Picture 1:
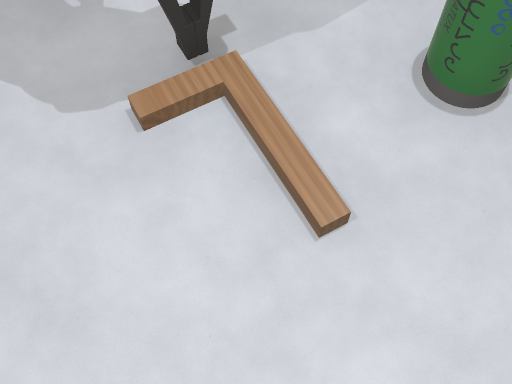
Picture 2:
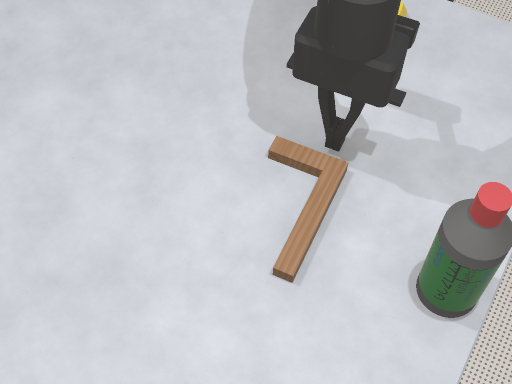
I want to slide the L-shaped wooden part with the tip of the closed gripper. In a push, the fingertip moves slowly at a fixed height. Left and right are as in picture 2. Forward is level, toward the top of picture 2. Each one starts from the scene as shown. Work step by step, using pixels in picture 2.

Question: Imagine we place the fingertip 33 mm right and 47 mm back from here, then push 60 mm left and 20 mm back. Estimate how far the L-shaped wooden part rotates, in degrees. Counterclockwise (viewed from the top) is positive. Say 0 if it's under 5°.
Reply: Center of mass: (307, 198)
Path: (367, 178) to (313, 193)
Looking along the push, its line passes 3 mm right of the center of mass.
The fingertip meets that side 44° from head-on, so it slides along it, and the force ends up right of the center of mass.
That turns it counterclockwise.
Answer: 10

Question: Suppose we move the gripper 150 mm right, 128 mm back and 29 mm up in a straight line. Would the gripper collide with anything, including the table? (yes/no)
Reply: Path of the gripper's tip: (334, 142) to (497, 230)
Height above the table: 9 mm to 38 mm
Nothing is in the way.
Answer: no

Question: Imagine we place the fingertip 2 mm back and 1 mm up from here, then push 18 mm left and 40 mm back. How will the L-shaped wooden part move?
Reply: Center of mass: (307, 198)
Path: (334, 144) to (320, 173)
Looking along the push, its line passes 1 mm left of the center of mass.
That leaves almost no lever to turn it.
Answer: It slides along with almost no turn.

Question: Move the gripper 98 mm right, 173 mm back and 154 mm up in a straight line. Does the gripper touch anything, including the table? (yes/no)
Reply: Path of the gripper's tip: (334, 142) to (488, 201)
Height above the table: 9 mm to 163 mm
After 219 mm, a finger hits the bottle at (483, 185).
Answer: yes

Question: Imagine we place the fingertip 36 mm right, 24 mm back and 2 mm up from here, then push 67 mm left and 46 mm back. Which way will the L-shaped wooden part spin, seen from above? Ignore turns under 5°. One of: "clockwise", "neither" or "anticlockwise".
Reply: Center of mass: (307, 198)
Path: (369, 159) to (309, 195)
Looking along the push, its line passes 1 mm right of the center of mass.
The fingertip meets that side 60° from head-on, so it slides along it, and the force ends up right of the center of mass.
That turns it counterclockwise.
Answer: anticlockwise

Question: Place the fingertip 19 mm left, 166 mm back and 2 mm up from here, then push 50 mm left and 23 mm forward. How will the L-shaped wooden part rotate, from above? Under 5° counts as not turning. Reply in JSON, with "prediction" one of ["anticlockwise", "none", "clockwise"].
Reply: Center of mass: (307, 198)
Path: (325, 277) to (274, 256)
Looking along the push, its line passes 80 mm left of the center of mass.
Pushing on the left turns it clockwise.
Answer: {"prediction": "clockwise"}

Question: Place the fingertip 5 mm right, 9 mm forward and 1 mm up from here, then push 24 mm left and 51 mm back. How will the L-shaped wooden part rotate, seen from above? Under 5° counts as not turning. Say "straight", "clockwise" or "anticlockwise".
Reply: Center of mass: (307, 198)
Path: (339, 136) to (320, 173)
The line of the push goes through the center of mass.
That leaves almost no lever to turn it.
Answer: straight

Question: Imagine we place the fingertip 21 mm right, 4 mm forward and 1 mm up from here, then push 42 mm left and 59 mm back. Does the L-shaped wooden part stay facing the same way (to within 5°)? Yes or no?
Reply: Center of mass: (307, 198)
Path: (353, 139) to (318, 183)
The line of the push goes through the center of mass.
That leaves almost no lever to turn it.
Answer: Yes
